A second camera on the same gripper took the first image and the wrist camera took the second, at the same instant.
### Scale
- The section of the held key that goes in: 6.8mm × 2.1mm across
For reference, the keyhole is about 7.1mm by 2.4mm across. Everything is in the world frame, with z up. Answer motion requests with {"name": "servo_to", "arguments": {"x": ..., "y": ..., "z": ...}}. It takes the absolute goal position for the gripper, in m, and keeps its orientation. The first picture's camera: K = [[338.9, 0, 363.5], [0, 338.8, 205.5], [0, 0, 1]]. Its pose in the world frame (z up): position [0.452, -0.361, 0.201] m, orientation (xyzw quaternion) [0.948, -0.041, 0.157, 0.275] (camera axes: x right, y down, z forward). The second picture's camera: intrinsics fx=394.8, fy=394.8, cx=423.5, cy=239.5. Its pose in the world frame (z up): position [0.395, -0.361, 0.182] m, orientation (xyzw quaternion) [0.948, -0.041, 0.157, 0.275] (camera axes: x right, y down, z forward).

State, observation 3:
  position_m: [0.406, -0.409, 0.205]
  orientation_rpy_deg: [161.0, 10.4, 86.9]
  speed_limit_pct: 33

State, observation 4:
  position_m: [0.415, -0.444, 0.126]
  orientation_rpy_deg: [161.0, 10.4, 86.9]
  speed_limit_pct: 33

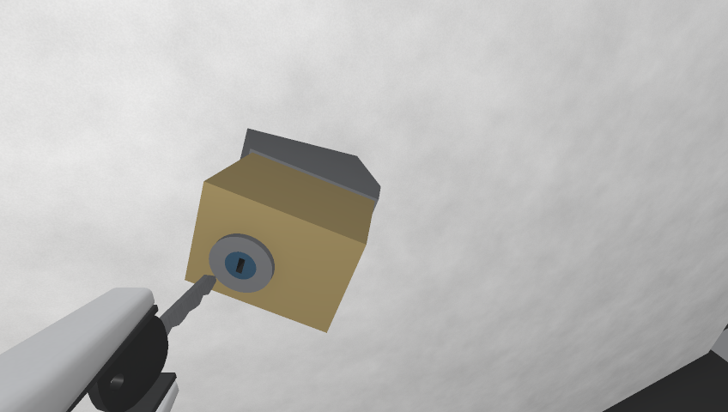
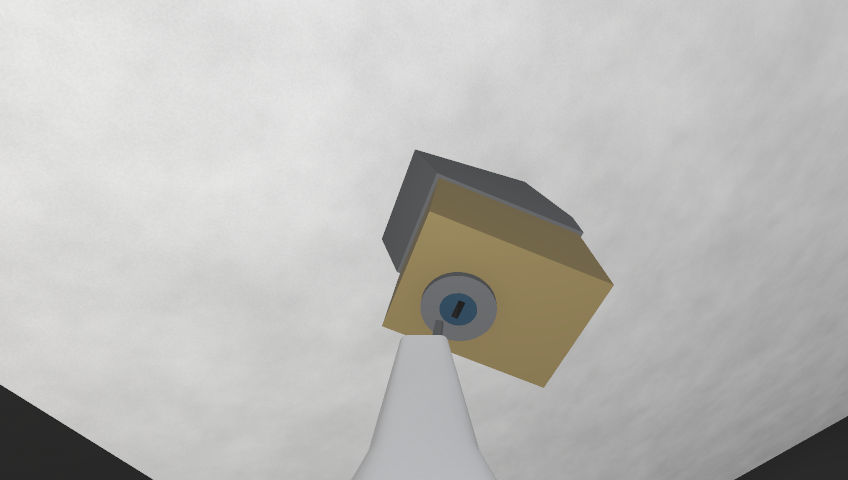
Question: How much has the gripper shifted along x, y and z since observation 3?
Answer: [0.009, -0.035, -0.079]
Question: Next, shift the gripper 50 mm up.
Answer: {"name": "servo_to", "arguments": {"x": 0.415, "y": -0.444, "z": 0.176}}
